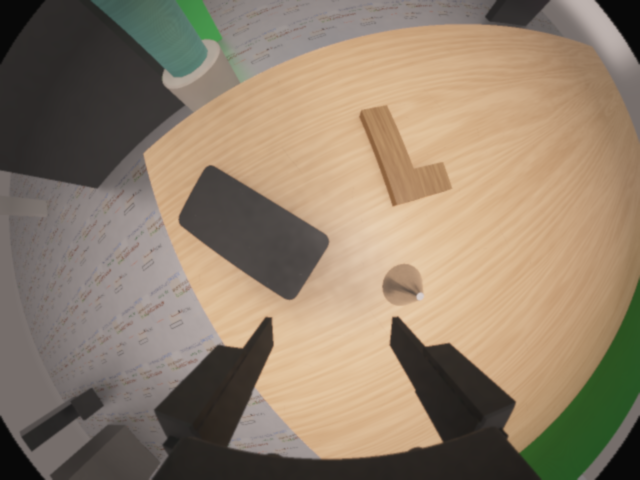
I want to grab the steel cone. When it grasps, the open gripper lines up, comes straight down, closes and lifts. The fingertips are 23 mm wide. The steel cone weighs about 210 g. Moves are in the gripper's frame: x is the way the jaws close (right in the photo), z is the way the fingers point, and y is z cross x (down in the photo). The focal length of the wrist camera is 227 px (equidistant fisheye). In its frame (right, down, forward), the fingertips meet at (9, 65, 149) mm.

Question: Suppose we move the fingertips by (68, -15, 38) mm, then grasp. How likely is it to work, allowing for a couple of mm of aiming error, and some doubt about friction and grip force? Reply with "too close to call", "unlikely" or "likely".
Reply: too close to call
